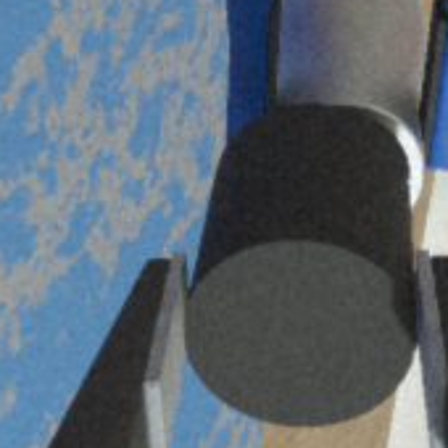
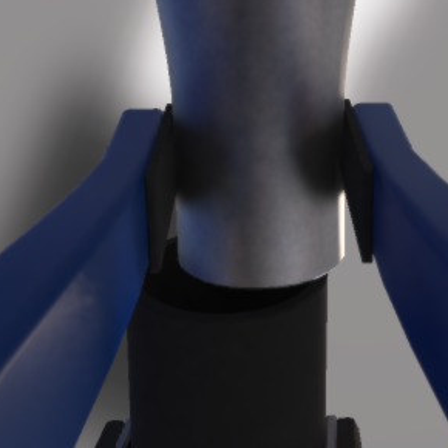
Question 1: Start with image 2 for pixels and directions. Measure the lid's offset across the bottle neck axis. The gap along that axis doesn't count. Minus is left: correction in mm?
4.4 mm
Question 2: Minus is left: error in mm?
-4.4 mm
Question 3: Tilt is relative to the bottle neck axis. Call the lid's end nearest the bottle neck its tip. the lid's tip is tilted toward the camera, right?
yes
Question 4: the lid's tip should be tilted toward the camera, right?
no
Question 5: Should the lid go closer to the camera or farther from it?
Closer
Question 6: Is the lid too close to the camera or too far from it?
Too far
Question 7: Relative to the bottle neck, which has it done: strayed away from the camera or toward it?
away
